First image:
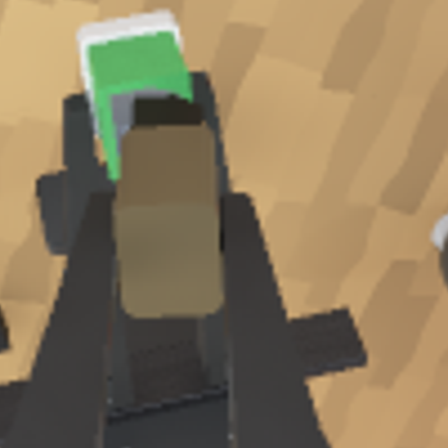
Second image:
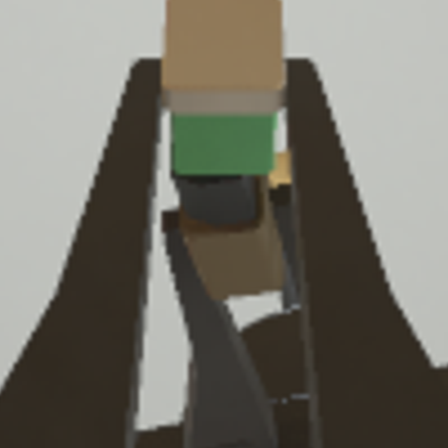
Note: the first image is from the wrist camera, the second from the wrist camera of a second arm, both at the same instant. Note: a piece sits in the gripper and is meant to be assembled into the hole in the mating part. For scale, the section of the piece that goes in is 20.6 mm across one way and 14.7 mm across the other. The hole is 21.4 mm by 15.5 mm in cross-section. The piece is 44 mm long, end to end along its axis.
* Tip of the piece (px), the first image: [171, 137]
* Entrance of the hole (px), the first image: [149, 127]
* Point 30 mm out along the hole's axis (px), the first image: [177, 219]
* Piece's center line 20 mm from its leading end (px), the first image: [170, 187]
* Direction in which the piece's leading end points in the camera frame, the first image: [0.00, -0.41, 0.91]
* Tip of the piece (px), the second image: [204, 140]
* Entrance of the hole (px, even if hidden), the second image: [223, 124]
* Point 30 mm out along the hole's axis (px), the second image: [223, 221]
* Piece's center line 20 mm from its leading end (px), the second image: [223, 192]
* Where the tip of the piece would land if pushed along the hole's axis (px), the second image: [204, 124]
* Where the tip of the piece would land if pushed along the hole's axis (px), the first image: [167, 124]

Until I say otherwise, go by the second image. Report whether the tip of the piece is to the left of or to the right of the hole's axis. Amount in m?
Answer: 0.0040 m left

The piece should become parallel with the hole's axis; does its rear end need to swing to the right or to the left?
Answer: Left

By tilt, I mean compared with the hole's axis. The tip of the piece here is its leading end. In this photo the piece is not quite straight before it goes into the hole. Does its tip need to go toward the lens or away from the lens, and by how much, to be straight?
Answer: Away from the lens, 9°
